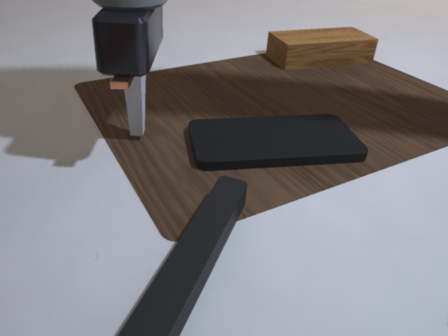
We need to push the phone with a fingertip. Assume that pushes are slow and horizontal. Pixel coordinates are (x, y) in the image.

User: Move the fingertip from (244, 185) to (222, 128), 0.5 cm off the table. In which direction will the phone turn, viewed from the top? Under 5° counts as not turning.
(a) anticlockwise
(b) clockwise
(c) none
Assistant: b

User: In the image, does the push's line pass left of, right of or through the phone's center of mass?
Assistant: Left of it
